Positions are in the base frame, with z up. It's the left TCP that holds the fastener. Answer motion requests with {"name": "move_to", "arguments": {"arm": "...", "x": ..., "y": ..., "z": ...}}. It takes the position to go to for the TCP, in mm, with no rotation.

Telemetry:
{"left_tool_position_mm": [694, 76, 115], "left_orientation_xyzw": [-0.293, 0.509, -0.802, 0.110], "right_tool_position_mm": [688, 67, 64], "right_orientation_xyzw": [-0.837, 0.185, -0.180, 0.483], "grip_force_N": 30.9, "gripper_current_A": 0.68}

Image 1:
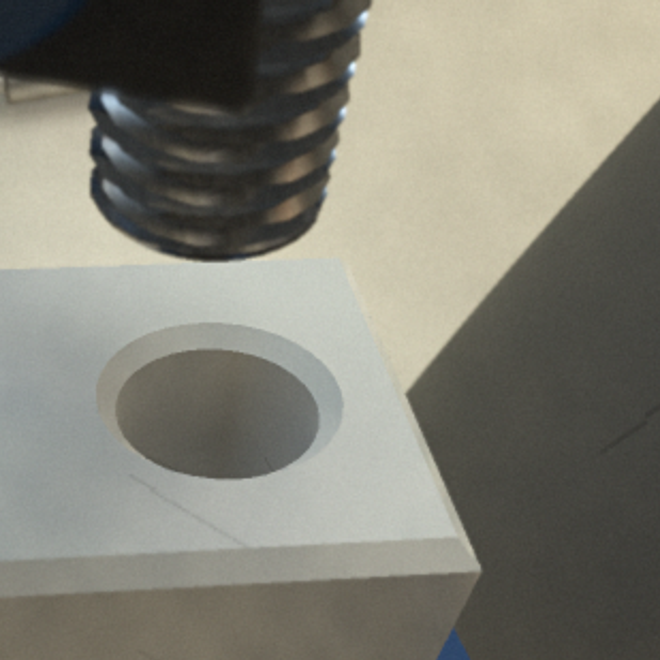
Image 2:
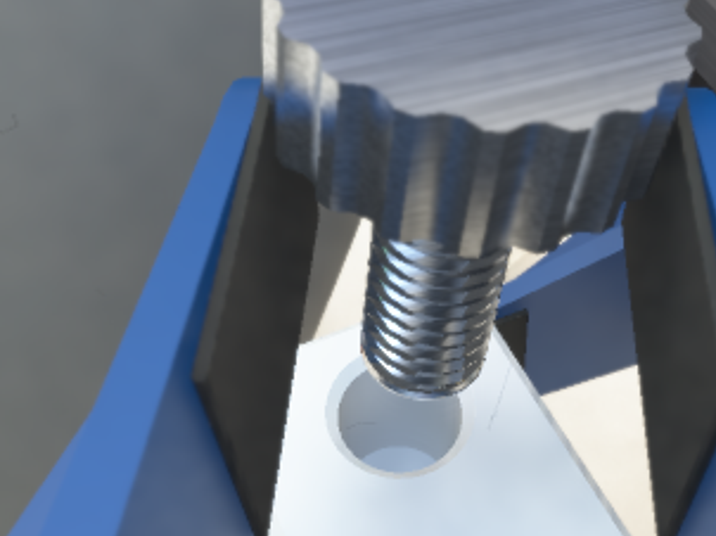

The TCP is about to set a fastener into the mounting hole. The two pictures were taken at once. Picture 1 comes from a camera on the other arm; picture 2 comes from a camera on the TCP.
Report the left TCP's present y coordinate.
76 mm

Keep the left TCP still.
{"name": "move_to", "arguments": {"arm": "left", "x": 694, "y": 76, "z": 115}}

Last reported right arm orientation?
[-0.837, 0.185, -0.180, 0.483]
